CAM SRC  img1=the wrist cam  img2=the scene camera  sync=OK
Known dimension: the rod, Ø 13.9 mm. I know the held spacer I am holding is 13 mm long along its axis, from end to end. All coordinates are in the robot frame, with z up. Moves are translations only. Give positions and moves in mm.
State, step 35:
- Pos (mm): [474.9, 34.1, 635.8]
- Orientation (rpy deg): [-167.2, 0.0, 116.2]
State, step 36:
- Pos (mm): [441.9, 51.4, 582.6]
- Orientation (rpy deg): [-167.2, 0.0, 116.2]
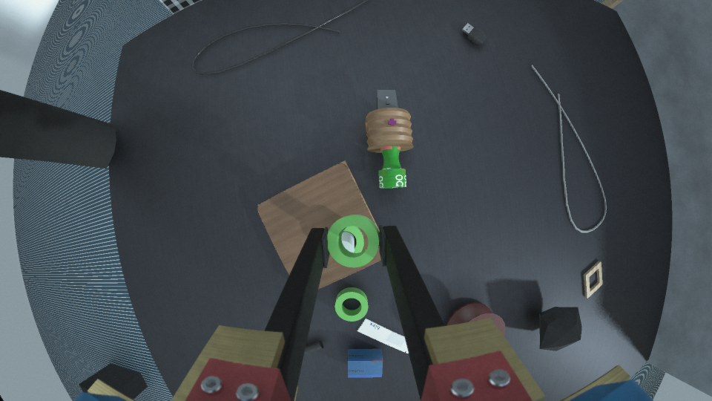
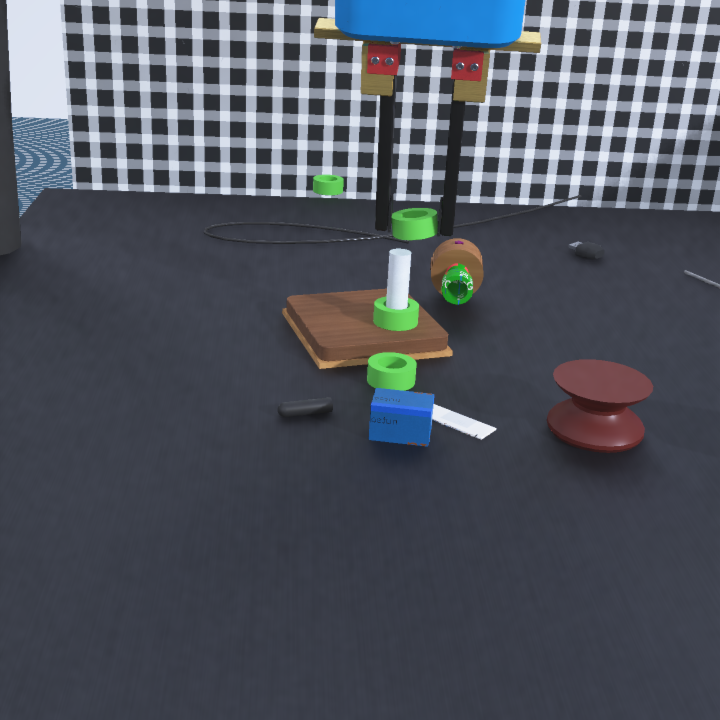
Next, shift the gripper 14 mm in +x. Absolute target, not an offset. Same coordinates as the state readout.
[455.9, 51.4, 582.6]
